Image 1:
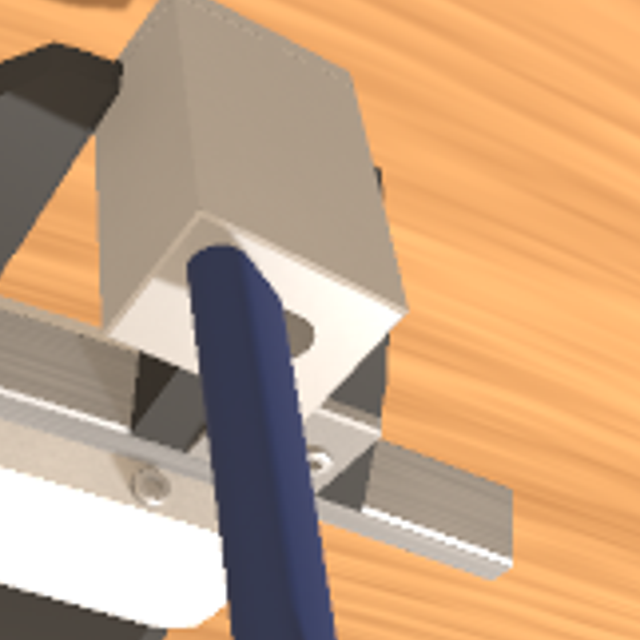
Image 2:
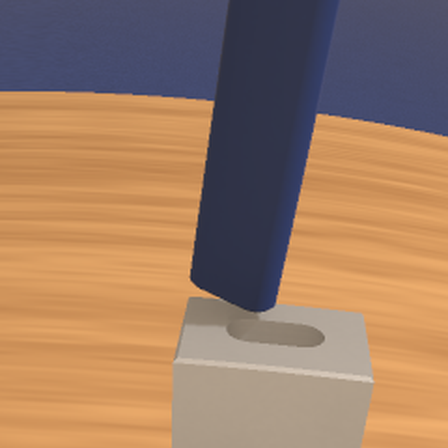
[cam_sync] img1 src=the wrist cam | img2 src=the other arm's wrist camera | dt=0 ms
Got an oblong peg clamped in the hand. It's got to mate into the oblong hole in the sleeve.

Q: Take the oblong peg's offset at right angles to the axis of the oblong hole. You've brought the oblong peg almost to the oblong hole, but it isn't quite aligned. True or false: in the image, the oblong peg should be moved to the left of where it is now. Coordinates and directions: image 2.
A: False

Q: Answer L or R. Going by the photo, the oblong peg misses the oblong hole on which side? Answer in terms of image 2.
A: L

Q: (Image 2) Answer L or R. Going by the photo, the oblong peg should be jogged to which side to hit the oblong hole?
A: R

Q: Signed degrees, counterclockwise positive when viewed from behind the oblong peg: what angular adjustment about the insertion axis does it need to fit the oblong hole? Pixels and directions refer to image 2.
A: +29

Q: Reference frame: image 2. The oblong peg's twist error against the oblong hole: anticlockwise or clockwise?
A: The twist error is clockwise.

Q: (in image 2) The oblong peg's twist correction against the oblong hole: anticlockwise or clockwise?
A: The twist correction is anticlockwise.

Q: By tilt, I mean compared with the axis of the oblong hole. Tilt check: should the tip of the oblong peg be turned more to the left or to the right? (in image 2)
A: right

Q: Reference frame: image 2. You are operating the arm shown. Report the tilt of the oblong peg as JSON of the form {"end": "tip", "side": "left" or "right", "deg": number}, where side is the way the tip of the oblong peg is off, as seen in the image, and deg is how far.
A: {"end": "tip", "side": "left", "deg": 6}

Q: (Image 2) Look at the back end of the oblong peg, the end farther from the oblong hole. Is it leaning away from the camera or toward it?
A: Toward it

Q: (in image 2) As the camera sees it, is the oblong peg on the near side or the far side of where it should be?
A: the far side

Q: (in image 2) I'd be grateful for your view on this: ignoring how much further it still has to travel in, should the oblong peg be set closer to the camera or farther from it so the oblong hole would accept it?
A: closer
